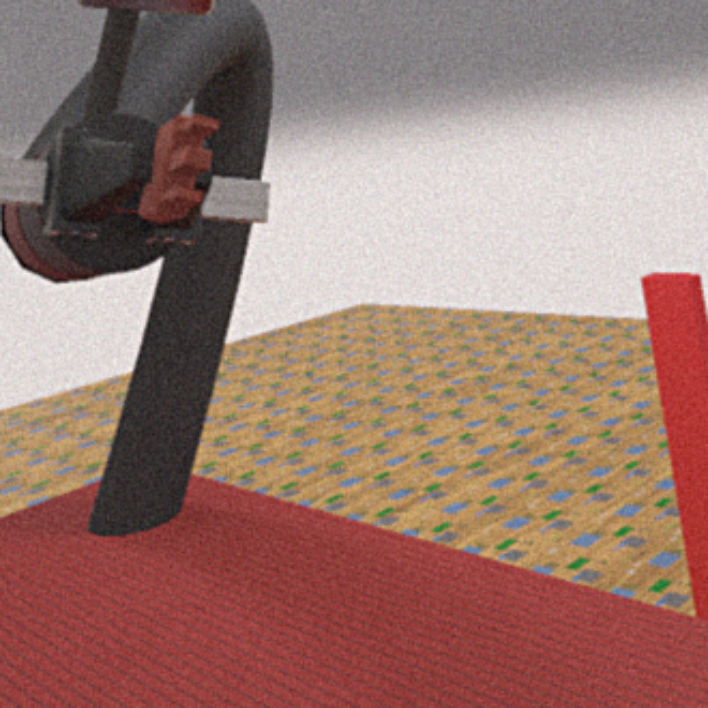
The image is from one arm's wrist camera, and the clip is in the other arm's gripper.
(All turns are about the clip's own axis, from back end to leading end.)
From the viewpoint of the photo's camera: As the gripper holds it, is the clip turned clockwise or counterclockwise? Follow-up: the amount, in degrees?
9 degrees clockwise
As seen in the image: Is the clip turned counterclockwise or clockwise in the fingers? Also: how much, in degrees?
9 degrees clockwise
